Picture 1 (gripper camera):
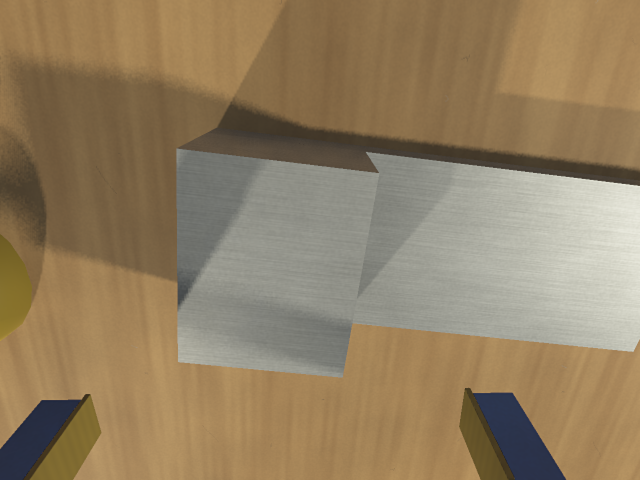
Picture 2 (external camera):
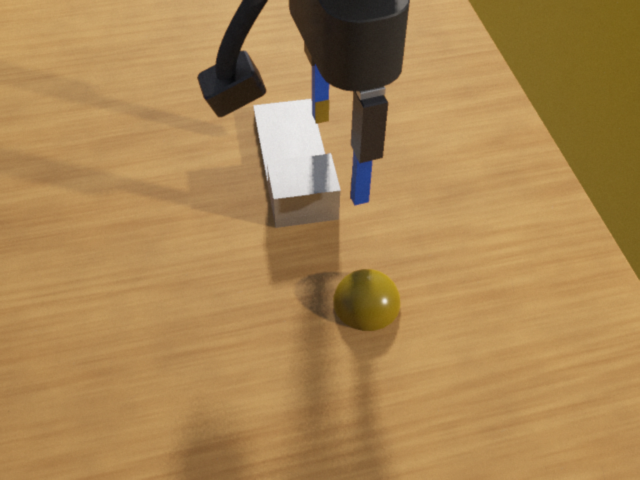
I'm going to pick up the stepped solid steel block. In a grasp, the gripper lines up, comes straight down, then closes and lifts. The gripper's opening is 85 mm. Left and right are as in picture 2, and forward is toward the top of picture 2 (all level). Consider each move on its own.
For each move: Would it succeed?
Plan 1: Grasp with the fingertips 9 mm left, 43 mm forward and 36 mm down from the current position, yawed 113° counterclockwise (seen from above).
No
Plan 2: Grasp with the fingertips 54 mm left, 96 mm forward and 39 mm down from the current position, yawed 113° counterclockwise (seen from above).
No
